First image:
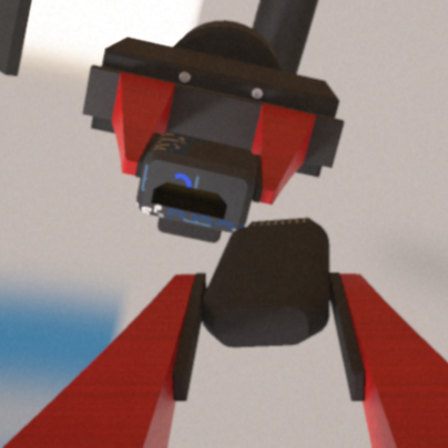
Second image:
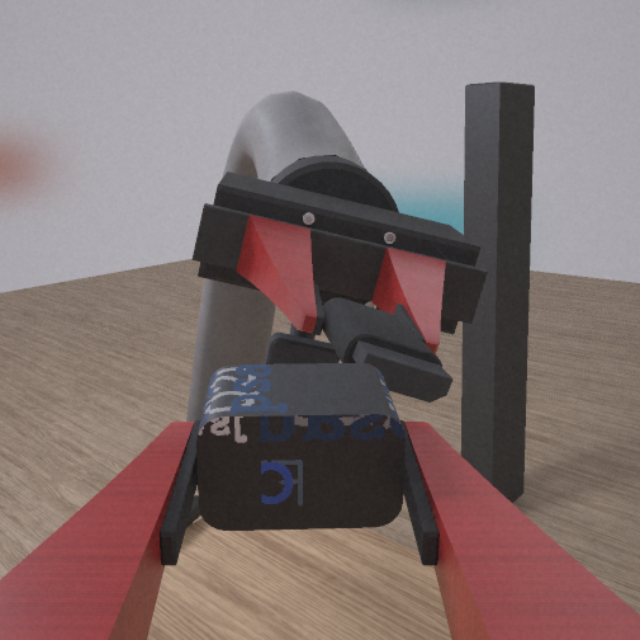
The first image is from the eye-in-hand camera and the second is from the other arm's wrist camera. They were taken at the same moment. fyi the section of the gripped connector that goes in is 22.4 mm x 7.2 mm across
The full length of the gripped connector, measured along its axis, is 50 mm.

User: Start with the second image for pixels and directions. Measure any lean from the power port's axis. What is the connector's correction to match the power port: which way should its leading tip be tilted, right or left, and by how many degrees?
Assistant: Left, 7 degrees
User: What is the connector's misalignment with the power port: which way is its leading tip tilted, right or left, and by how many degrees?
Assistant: Right, 7 degrees
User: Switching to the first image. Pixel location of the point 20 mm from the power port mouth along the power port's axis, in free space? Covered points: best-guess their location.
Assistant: (180, 226)
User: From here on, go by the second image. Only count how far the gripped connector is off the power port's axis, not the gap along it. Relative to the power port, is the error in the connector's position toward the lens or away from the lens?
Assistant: Away from the lens
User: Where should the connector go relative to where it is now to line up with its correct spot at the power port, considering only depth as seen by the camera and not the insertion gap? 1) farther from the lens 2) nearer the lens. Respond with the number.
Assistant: 2
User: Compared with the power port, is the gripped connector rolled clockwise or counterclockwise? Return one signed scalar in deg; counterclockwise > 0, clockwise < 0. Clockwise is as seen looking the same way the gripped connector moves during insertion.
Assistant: +20
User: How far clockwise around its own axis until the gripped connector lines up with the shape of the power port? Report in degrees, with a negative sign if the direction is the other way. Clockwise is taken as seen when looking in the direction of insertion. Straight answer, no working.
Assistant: +20
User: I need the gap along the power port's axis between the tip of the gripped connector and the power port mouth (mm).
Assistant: 19 mm
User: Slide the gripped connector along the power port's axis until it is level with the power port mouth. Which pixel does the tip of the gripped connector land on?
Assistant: (423, 418)
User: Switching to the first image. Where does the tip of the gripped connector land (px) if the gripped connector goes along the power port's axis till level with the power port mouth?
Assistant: (280, 205)
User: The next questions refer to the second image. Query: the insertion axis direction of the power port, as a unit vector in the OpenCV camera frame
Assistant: [0.04, 0.23, -0.97]
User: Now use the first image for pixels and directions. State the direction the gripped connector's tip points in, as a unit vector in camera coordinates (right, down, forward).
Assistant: [0.13, -0.16, 0.98]
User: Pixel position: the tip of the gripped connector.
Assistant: (281, 231)
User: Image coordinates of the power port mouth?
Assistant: (190, 199)
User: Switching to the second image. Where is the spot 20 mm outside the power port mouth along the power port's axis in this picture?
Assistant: (289, 361)
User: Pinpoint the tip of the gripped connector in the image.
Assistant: (405, 380)
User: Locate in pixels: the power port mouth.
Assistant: (291, 400)
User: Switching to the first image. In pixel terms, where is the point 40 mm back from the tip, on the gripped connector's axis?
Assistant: (266, 302)
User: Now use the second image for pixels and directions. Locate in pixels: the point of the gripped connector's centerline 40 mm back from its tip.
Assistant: (364, 328)
